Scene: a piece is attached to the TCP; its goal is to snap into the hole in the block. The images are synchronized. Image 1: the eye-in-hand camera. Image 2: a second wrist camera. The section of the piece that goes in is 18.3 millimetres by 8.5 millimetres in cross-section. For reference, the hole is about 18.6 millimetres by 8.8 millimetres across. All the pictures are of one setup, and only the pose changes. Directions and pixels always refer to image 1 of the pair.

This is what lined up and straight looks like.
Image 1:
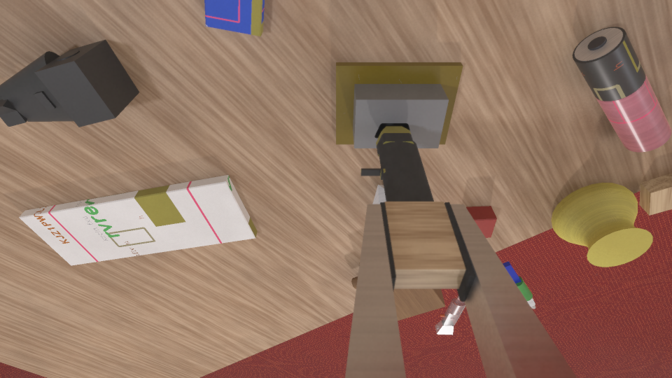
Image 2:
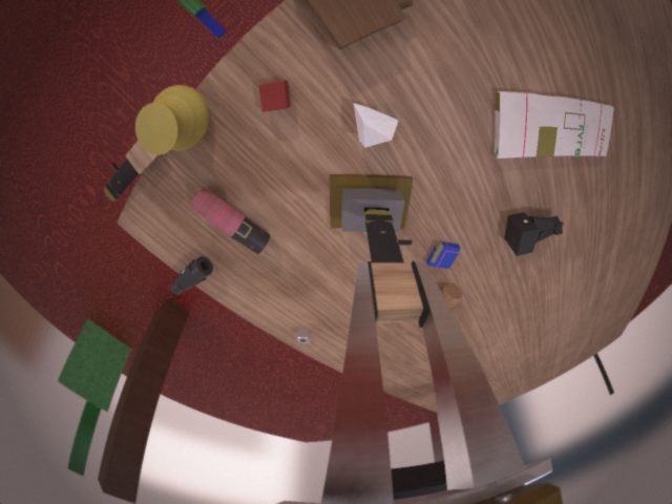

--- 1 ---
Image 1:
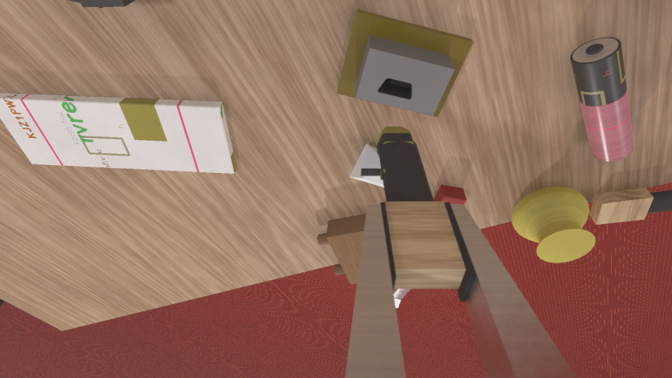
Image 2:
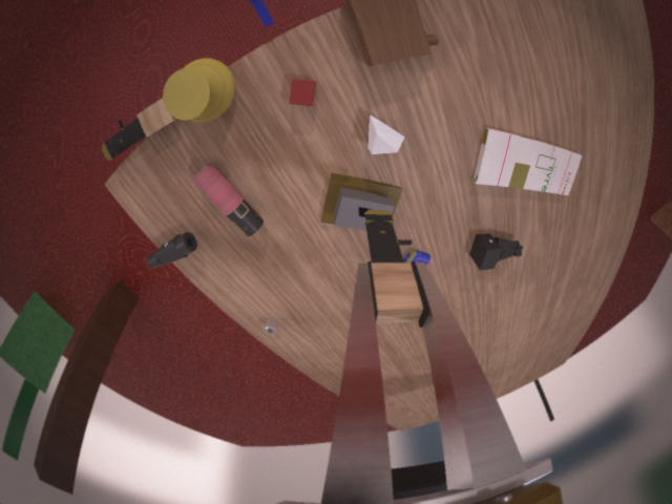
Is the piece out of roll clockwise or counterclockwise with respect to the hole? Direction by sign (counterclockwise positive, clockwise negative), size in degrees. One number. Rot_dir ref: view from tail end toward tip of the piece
13
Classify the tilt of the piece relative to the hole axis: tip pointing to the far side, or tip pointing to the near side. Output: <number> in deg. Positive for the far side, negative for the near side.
1
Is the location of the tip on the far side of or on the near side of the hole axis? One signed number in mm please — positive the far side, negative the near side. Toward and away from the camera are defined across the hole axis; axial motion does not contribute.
12
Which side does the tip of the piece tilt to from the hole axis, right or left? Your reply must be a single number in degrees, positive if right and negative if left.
-4
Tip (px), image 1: (393, 130)
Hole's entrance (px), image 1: (396, 88)
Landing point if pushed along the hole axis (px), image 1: (391, 109)

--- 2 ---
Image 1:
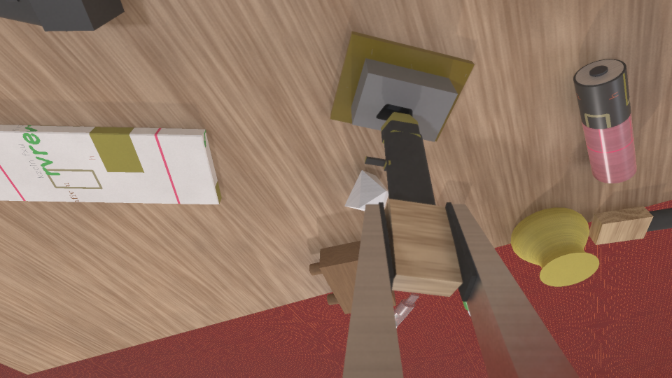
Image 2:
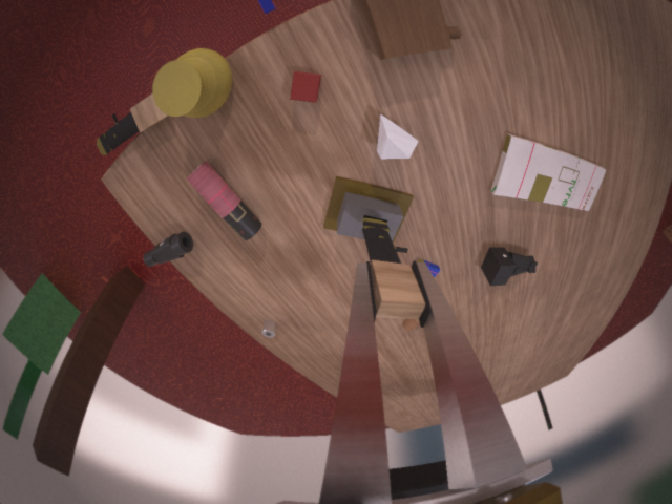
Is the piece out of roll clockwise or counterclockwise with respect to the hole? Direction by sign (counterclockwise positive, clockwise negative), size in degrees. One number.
3
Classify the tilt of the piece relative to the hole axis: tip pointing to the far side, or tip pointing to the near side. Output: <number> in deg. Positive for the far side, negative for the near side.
-6
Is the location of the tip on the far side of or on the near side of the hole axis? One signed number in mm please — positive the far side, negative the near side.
2
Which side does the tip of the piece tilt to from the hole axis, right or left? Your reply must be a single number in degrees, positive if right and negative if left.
4
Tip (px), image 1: (400, 117)
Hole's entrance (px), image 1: (396, 114)
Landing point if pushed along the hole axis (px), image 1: (400, 116)
